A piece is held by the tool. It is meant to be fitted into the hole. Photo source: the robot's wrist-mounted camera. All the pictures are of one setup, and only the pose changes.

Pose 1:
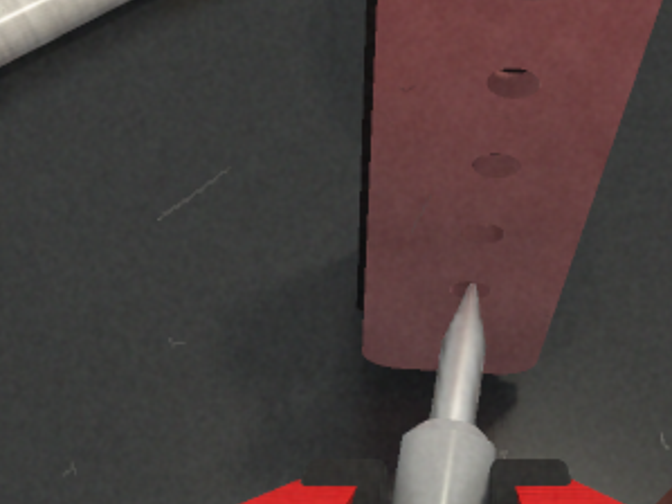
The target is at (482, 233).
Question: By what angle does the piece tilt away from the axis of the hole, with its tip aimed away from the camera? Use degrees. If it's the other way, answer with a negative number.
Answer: +1
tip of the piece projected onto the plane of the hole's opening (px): (475, 214)

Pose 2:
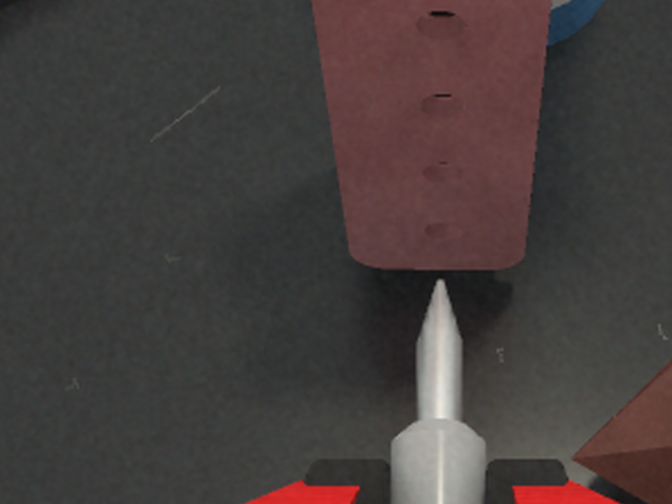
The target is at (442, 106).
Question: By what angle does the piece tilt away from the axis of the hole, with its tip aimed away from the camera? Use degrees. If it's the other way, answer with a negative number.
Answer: 0
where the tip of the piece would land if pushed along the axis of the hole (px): (442, 106)

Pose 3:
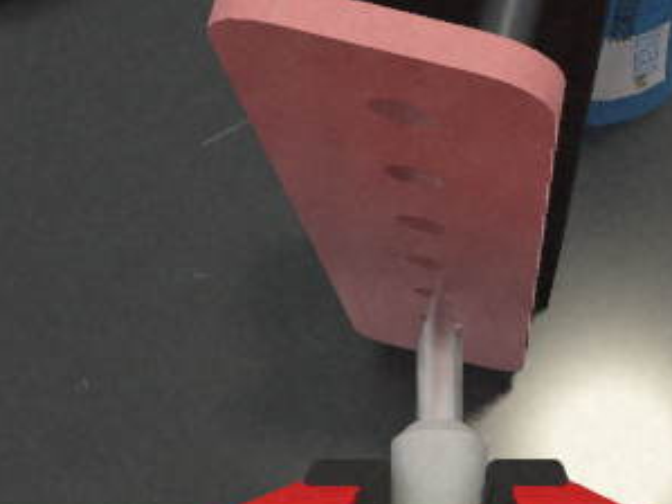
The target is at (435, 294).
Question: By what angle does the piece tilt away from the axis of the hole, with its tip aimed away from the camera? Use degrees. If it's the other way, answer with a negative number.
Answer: +14
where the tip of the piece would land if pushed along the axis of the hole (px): (441, 278)

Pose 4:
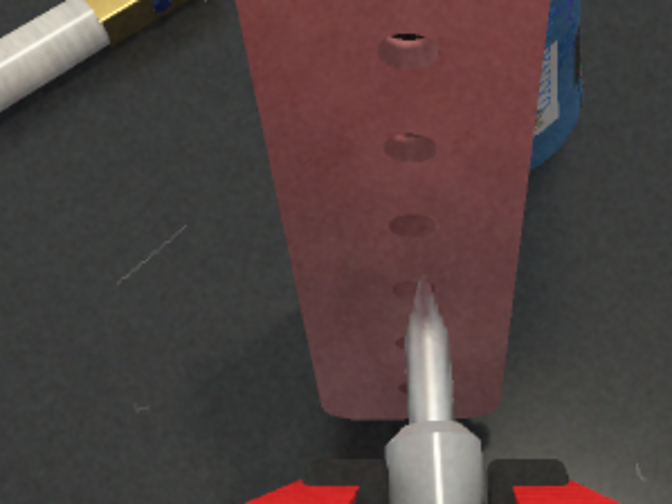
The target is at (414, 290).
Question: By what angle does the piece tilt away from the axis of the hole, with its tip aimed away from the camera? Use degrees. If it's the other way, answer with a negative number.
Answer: -4
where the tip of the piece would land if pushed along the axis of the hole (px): (423, 262)

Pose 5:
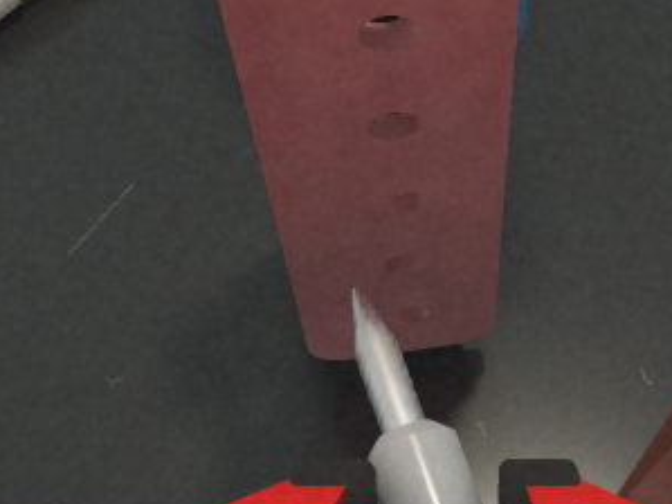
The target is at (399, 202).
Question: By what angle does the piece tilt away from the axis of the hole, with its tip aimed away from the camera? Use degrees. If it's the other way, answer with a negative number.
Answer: -2
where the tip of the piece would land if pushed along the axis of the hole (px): (346, 236)

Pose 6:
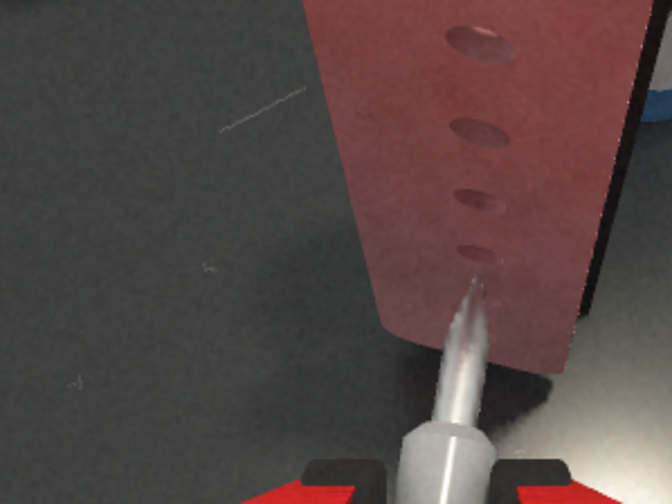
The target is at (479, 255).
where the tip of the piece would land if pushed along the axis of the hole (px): (478, 273)

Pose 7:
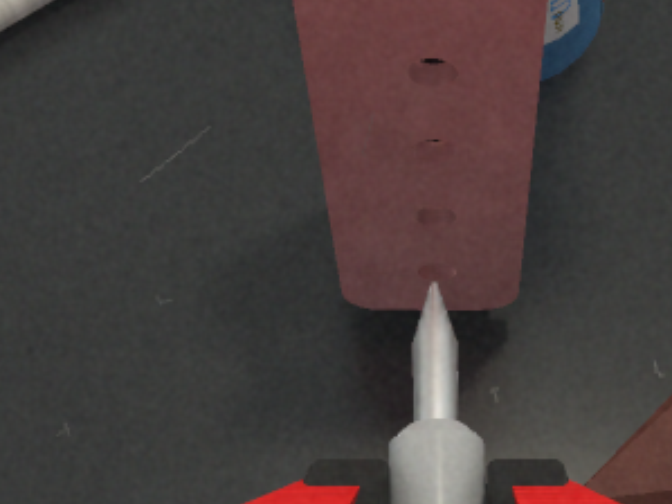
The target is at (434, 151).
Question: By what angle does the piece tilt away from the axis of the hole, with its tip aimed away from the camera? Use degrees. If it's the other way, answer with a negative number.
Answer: +1
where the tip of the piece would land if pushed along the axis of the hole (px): (434, 151)

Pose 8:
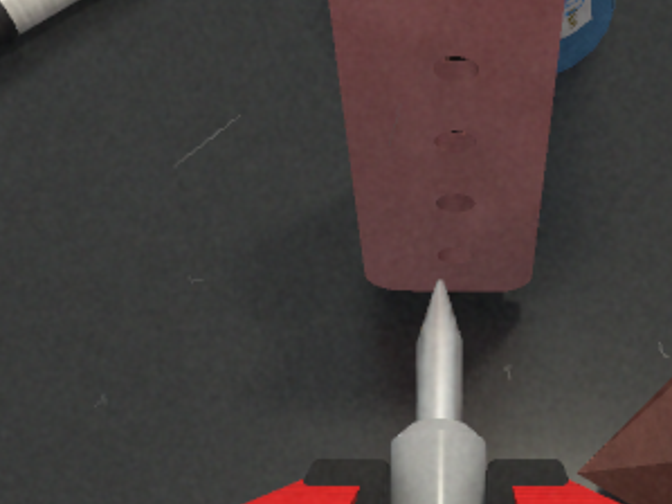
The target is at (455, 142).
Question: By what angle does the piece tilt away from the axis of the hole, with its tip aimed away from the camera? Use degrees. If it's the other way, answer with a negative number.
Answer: 0
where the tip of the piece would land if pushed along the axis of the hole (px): (442, 97)
